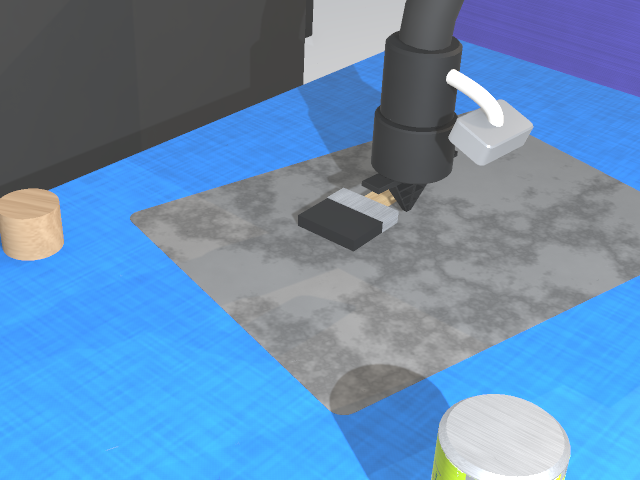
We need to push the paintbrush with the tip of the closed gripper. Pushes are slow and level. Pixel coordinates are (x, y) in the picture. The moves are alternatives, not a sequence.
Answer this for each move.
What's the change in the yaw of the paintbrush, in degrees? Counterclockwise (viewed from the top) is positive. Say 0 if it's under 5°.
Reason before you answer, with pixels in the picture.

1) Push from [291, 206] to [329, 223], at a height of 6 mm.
Center of mass: [367, 206]
Looking along the push, its line passes 50 mm right of the center of mass.
Pushing on the right turns it counterclockwise.
Answer: 13

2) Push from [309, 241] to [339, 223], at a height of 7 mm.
Center of mass: [367, 206]
The line of the push goes through the center of mass.
That leaves almost no lever to turn it.
Answer: 0

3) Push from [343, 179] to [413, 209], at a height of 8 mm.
Center of mass: [367, 206]
Looking along the push, its line passes 25 mm left of the center of mass.
Pushing on the left turns it clockwise.
Answer: -35

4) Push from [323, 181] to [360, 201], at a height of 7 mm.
Center of mass: [367, 206]
Looking along the push, its line passes 2 mm left of the center of mass.
That leaves almost no lever to turn it.
Answer: 0

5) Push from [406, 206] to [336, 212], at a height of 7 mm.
Center of mass: [367, 206]
Looking along the push, its line passes 6 mm left of the center of mass.
Pushing on the left turns it clockwise.
Answer: -12
